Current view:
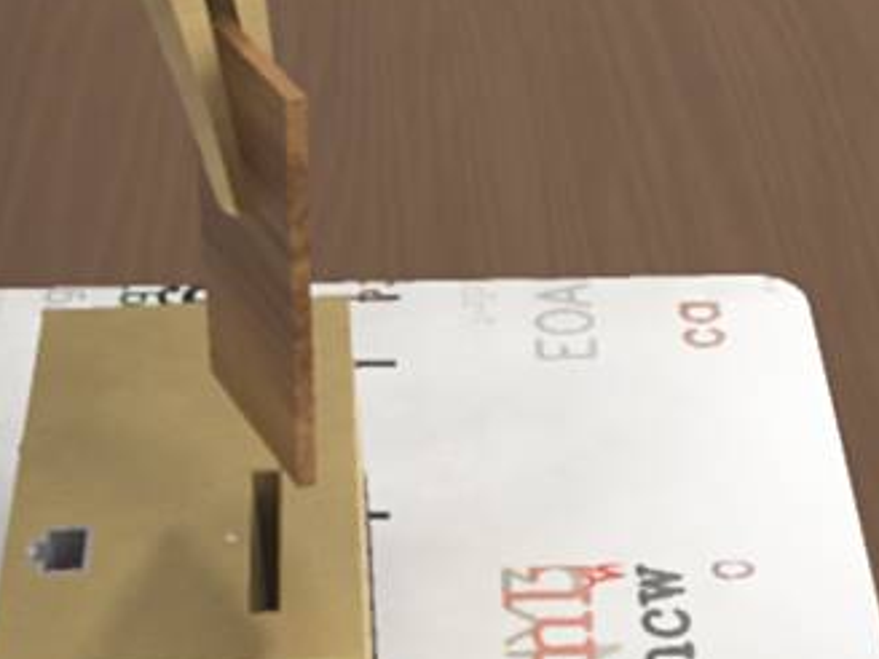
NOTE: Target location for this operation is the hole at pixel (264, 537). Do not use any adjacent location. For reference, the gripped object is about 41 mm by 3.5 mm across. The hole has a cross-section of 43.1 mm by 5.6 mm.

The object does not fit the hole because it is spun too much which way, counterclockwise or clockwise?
counterclockwise
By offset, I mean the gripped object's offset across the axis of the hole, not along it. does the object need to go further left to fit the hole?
yes
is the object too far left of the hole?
no
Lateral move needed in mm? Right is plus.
-2 mm
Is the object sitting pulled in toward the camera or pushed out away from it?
Pushed out away from the camera, 13 mm.
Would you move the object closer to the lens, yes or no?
Yes
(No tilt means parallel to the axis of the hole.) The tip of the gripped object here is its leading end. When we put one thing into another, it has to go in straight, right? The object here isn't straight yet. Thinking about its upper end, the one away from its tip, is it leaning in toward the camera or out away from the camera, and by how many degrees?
In toward the camera, 2 degrees.
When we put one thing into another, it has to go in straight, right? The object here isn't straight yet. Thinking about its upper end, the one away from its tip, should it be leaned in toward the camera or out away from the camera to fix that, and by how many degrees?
Out away from the camera, 2 degrees.
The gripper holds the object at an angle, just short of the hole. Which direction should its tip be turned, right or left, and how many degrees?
Right, 3 degrees
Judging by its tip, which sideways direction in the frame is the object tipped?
Left
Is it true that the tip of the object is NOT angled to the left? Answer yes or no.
no
